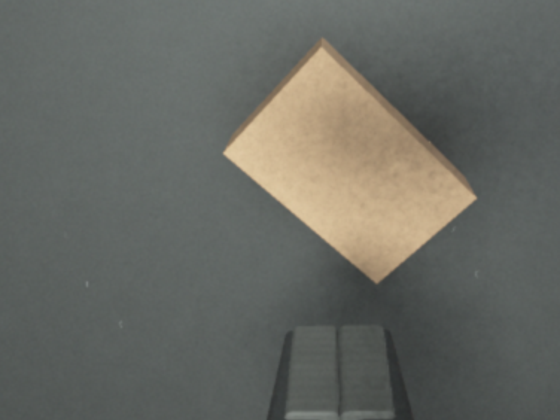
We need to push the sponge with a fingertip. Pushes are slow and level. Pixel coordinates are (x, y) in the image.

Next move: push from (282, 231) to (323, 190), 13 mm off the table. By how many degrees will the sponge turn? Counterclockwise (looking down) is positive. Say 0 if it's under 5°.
0
